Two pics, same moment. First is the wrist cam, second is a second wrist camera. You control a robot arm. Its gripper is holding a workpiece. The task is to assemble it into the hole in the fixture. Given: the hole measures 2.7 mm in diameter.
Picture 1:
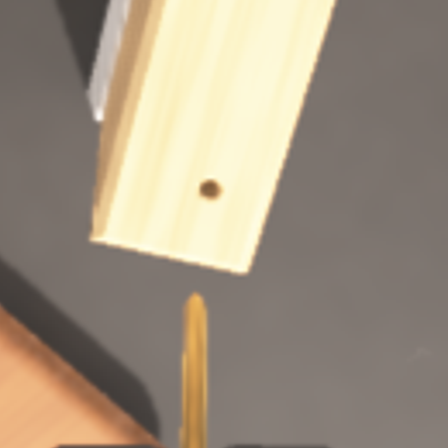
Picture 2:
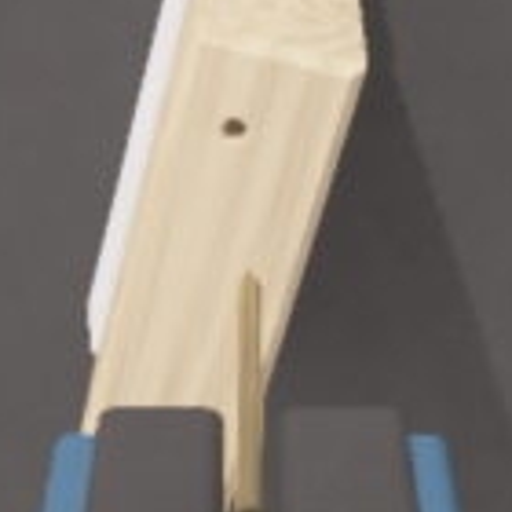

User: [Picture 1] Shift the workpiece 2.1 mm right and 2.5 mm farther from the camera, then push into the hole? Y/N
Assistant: Yes. It's already straight, so go ahead.
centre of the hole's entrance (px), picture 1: [209, 190]
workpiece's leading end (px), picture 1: [195, 293]
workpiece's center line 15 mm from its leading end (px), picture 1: [194, 369]
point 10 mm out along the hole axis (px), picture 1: [212, 228]
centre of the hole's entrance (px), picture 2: [234, 130]
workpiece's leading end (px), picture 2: [249, 269]
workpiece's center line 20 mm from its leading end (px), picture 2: [249, 384]
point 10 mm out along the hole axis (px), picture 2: [232, 167]
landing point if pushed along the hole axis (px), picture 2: [254, 150]
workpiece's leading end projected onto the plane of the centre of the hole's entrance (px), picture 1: [191, 172]
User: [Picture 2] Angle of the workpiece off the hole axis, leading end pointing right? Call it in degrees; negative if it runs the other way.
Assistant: -1
